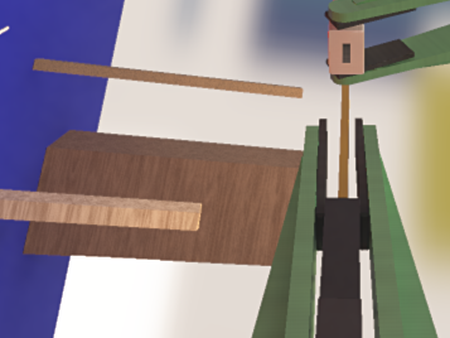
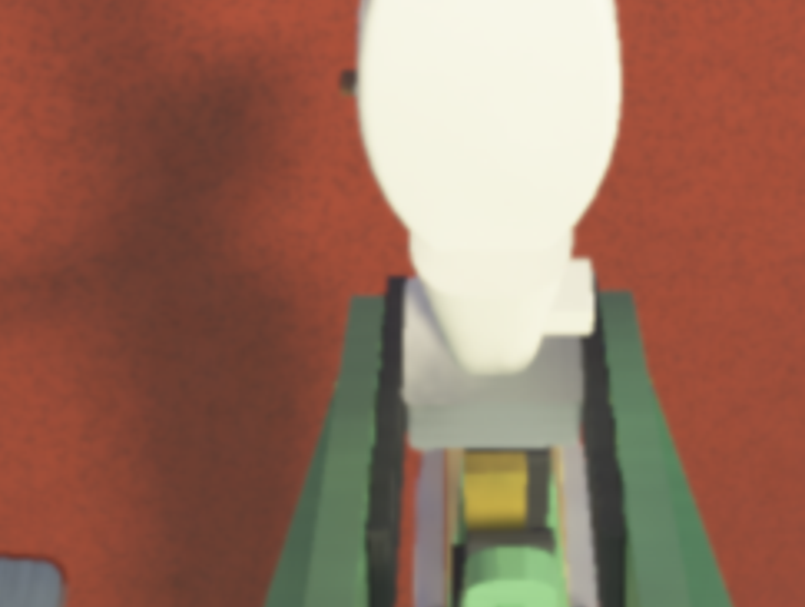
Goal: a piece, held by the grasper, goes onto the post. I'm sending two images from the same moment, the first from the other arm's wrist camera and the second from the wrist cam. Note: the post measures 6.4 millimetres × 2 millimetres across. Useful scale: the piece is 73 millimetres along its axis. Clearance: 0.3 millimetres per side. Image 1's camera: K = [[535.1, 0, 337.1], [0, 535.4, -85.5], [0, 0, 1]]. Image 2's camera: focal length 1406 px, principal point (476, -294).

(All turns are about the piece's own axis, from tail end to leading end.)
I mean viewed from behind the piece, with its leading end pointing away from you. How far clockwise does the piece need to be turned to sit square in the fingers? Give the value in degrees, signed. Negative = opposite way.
0
